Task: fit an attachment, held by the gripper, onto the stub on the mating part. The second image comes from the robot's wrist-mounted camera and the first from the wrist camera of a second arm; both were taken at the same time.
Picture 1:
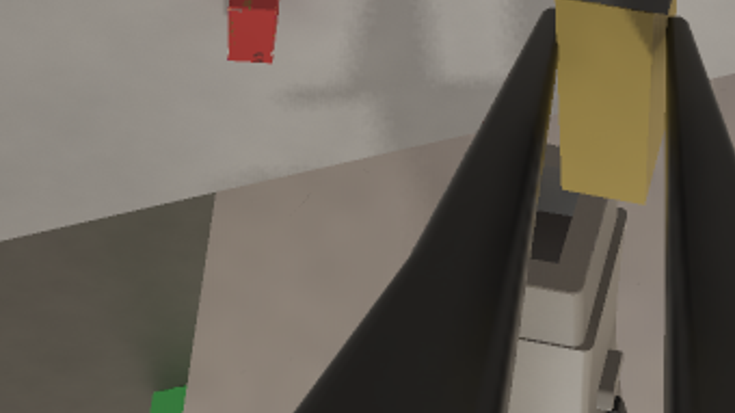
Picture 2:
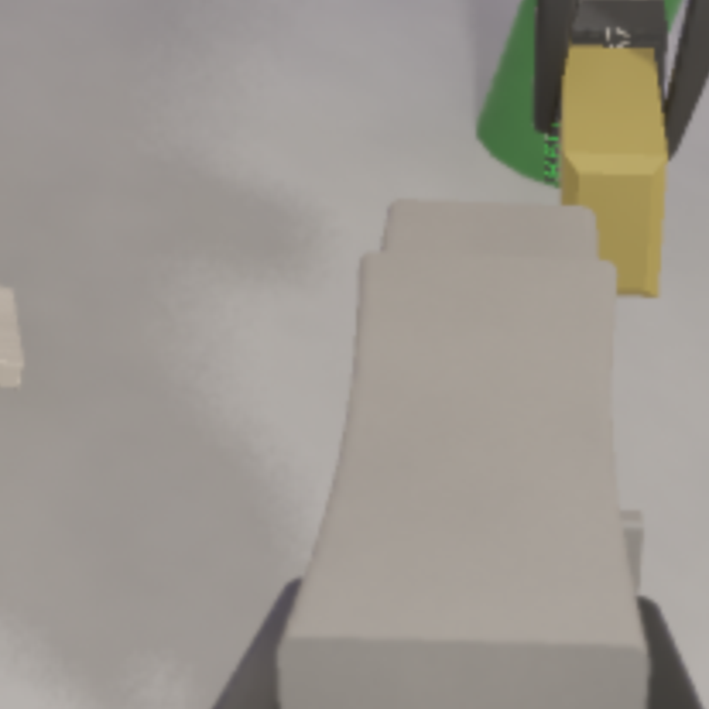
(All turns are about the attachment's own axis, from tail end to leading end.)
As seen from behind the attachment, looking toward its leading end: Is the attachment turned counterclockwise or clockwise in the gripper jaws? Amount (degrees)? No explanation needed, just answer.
counterclockwise, 2°

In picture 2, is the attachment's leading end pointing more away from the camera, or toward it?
away
